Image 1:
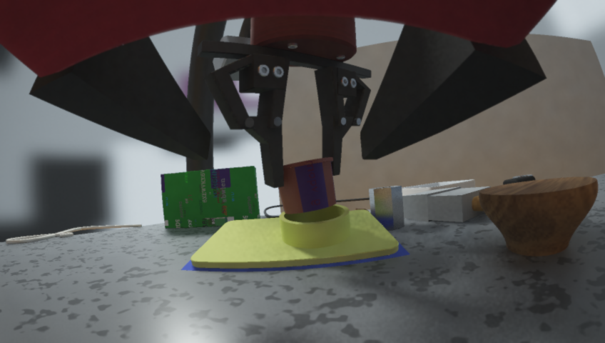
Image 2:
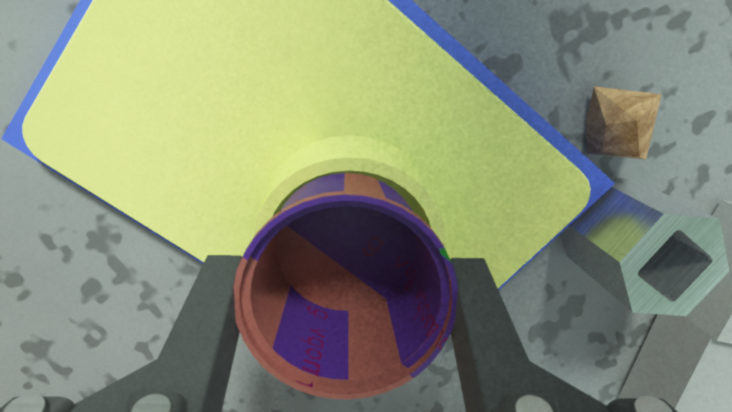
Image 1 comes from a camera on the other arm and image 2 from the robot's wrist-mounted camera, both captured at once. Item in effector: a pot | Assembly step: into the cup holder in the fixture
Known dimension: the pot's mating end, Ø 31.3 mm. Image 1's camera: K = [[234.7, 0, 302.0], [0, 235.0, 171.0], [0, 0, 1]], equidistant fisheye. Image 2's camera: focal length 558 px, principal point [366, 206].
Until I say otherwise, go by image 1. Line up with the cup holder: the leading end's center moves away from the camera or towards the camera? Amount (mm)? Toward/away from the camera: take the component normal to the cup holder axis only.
1.3 mm towards
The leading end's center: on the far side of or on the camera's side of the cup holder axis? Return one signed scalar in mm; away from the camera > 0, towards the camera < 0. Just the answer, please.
+1.3
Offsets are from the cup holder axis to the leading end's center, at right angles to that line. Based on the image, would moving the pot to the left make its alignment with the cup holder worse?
Yes
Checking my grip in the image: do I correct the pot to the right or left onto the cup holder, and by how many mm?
Right, 1.9 mm
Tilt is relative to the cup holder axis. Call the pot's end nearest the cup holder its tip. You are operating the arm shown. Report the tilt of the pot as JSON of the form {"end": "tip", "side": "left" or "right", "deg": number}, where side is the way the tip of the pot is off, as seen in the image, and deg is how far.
{"end": "tip", "side": "right", "deg": 6}
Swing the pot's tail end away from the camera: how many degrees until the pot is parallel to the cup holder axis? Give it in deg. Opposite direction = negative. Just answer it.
-7
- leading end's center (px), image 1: [310, 207]
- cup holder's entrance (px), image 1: [314, 212]
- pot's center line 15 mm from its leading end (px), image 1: [305, 183]
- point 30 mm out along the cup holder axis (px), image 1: [309, 162]
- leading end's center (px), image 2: [346, 245]
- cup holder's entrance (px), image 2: [349, 247]
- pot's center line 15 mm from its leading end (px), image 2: [346, 274]
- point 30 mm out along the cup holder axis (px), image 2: [349, 337]
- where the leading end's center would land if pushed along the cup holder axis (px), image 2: [346, 238]
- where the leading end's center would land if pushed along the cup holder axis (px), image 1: [310, 212]
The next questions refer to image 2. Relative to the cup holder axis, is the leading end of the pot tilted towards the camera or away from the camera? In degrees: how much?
9 deg away
